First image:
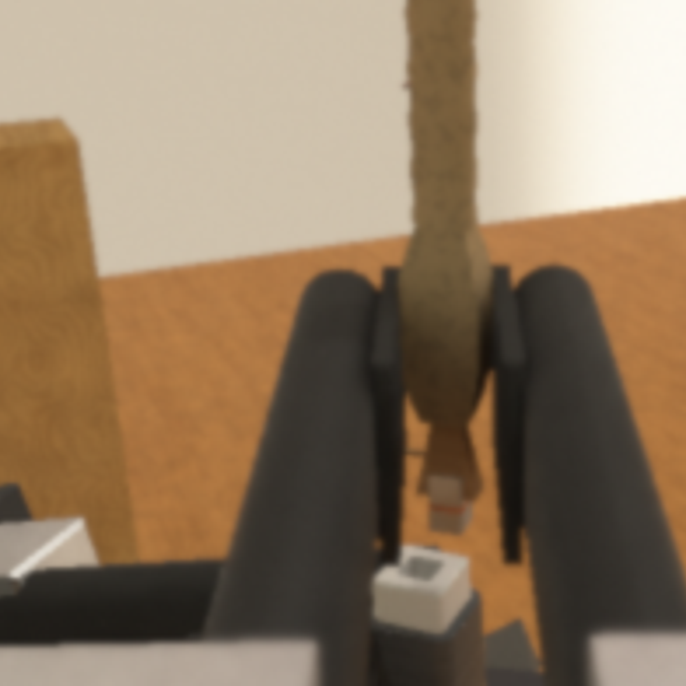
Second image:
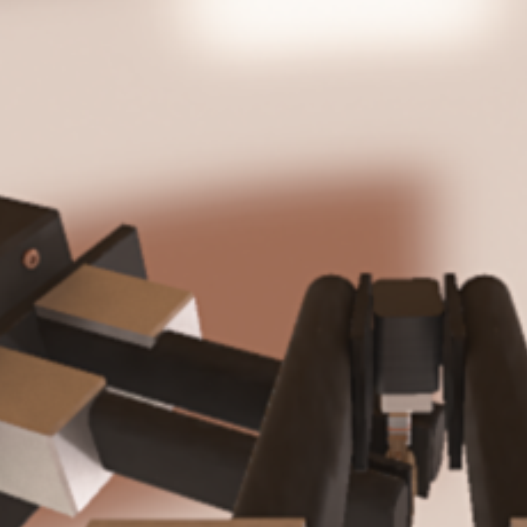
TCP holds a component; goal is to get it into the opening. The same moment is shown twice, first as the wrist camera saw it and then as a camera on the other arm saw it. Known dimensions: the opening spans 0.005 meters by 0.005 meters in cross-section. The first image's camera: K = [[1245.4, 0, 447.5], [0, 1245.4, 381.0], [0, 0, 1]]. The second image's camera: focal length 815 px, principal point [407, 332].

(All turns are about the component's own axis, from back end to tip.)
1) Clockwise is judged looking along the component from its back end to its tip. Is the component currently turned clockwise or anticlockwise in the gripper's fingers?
clockwise

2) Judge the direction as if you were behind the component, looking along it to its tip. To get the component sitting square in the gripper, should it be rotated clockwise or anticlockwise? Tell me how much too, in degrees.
anticlockwise, 18 degrees

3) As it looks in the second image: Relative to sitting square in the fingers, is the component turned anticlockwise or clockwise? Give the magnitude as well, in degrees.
anticlockwise, 18 degrees
